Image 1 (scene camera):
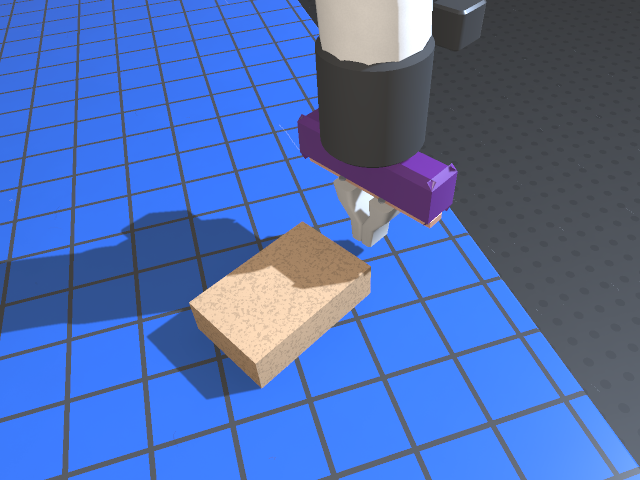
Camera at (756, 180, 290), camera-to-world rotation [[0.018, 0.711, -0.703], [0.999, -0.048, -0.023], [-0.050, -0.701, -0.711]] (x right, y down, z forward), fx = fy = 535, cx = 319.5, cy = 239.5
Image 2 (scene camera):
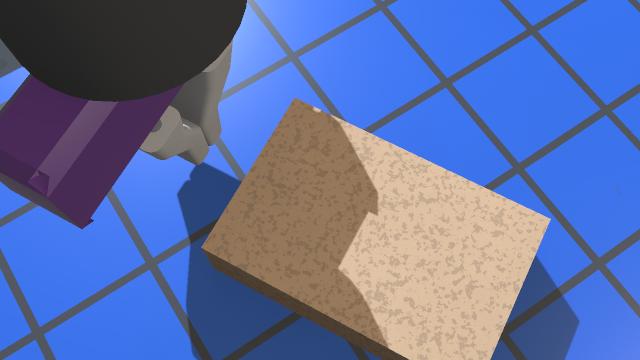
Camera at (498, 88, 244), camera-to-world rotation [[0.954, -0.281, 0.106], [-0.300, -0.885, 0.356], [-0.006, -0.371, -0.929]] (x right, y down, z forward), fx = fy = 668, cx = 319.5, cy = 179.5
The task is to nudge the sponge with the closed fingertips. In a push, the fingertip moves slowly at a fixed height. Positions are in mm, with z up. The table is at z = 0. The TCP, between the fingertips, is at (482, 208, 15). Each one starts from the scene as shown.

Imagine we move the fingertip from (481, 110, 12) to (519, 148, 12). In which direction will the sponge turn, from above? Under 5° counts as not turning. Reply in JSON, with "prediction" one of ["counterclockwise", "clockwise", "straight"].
{"prediction": "clockwise"}

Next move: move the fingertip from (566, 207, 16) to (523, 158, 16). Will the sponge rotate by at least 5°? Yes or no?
Yes

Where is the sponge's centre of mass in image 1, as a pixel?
(283, 297)

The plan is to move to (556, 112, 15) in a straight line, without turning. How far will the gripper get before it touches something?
About 21 mm

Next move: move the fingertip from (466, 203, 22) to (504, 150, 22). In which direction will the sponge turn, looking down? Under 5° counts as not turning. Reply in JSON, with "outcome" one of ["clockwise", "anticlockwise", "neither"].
{"outcome": "anticlockwise"}

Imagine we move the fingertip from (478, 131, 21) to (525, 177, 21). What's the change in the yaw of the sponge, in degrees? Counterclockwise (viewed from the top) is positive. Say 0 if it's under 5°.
-42

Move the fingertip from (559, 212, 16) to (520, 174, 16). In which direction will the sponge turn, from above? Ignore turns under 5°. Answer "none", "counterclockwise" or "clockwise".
counterclockwise

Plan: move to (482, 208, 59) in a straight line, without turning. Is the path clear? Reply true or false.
true

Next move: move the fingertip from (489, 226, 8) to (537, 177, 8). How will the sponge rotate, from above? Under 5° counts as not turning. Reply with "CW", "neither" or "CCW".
CW

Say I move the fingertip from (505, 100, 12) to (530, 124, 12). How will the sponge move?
It slides, and turns counterclockwise by about 5° (seen from above).

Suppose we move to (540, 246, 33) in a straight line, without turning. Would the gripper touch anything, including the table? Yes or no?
No

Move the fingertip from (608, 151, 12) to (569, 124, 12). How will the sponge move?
It slides, and turns clockwise by about 25° (seen from above).

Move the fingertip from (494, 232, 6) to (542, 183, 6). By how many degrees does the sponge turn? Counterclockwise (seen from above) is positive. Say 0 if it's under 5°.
-14
